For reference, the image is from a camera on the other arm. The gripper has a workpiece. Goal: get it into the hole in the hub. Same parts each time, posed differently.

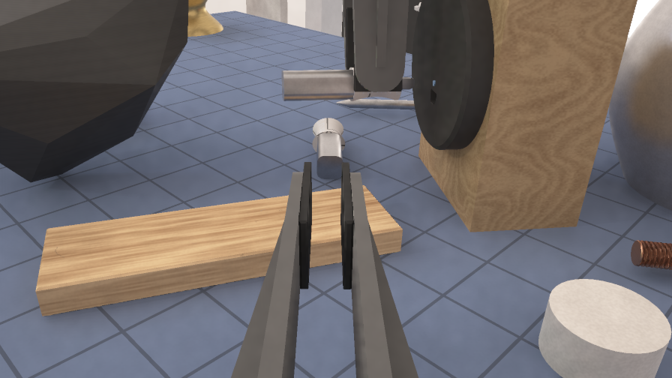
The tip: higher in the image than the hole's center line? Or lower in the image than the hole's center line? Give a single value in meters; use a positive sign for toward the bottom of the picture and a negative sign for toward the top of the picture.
-0.005

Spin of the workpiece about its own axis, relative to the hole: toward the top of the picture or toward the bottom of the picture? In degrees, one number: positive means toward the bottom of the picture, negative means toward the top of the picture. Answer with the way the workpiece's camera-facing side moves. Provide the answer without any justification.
-15

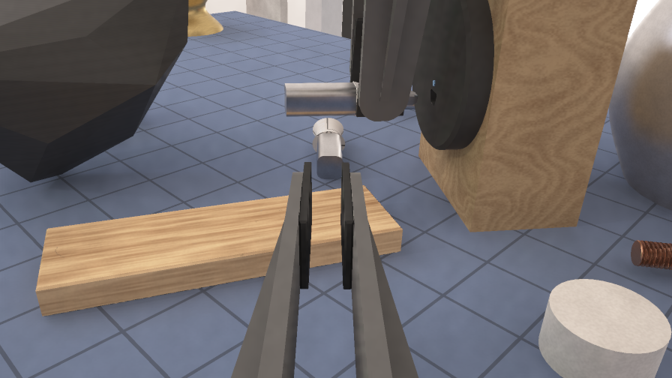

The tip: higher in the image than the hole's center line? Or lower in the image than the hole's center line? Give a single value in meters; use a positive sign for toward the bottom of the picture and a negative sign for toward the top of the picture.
0.000

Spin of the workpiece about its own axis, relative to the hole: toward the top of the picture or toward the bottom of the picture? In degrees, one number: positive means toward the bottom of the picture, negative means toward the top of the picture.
0

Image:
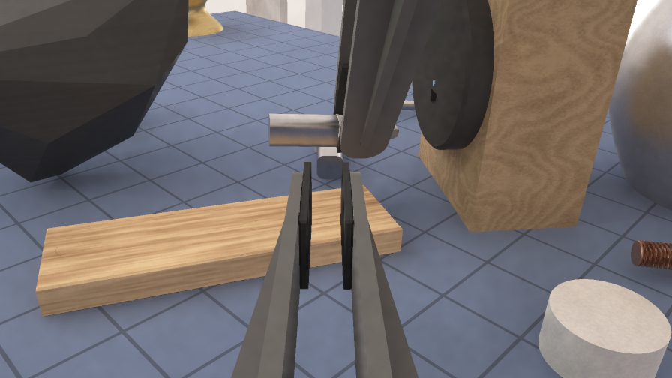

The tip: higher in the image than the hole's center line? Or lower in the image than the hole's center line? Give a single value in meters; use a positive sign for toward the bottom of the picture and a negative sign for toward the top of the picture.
0.012

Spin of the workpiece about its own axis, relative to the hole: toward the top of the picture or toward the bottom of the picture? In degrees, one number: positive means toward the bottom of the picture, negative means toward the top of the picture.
-1

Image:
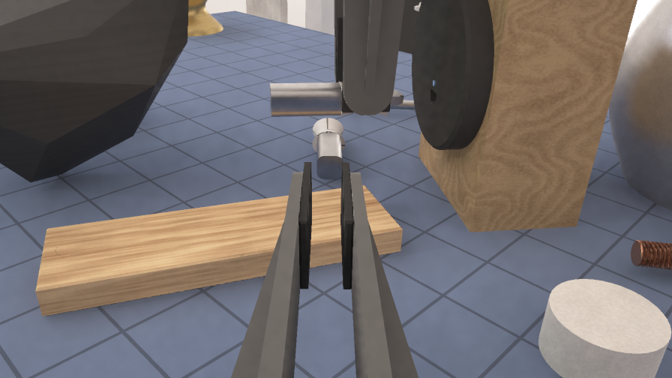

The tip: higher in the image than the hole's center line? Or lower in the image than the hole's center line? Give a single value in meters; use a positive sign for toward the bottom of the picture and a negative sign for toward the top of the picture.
0.000

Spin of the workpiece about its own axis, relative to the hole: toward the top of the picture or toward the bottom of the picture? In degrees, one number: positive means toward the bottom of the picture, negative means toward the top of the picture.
0

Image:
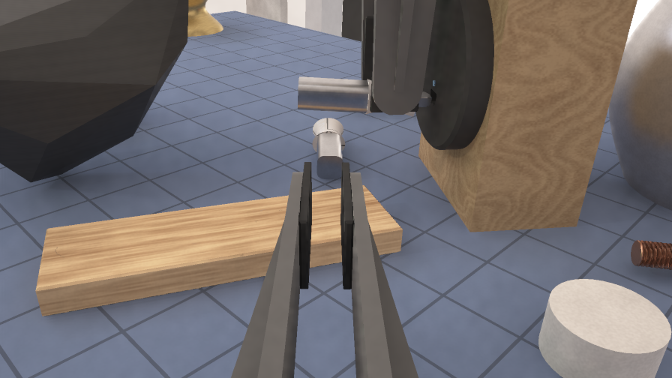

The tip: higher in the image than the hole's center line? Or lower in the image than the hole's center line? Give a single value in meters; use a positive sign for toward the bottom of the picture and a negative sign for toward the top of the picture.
0.001

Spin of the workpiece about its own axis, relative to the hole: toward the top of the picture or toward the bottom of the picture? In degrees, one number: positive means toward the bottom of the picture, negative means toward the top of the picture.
0

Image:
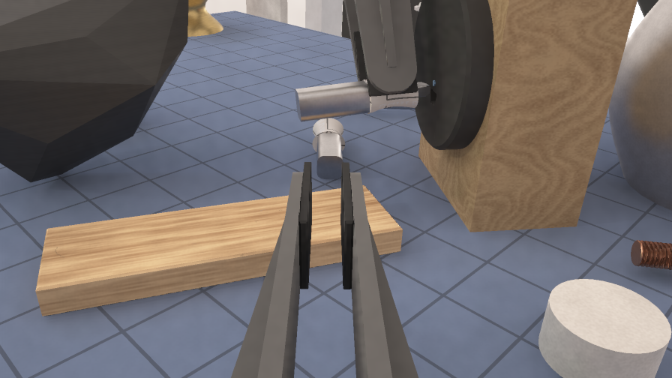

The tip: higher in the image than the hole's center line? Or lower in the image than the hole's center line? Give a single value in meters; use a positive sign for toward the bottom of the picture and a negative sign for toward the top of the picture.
-0.003

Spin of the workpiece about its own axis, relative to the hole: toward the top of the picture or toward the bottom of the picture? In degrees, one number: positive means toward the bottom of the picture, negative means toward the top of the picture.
-5
